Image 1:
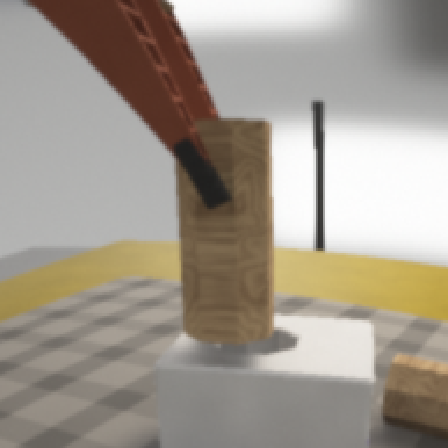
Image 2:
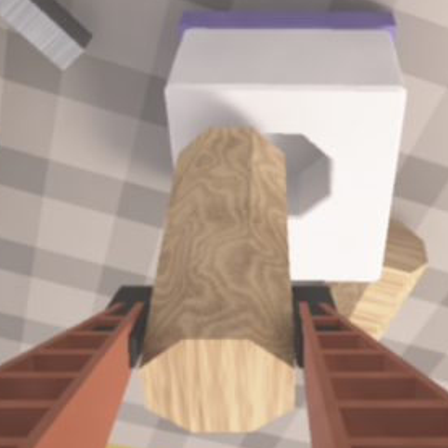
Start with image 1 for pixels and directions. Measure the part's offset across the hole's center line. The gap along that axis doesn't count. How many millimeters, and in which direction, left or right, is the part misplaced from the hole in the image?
11 mm, left

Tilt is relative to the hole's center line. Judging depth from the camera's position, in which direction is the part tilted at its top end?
Away from the camera's position

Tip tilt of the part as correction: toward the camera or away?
As correction, the tip should be tilted 3° away from the camera.

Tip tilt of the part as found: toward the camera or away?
As found, the tip is tilted 3° toward the camera.

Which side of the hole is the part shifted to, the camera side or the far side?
The camera side, 13 mm.

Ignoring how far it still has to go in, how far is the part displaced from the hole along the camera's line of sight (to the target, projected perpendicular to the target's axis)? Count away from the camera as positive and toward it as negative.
-13 mm

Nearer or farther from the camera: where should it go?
farther
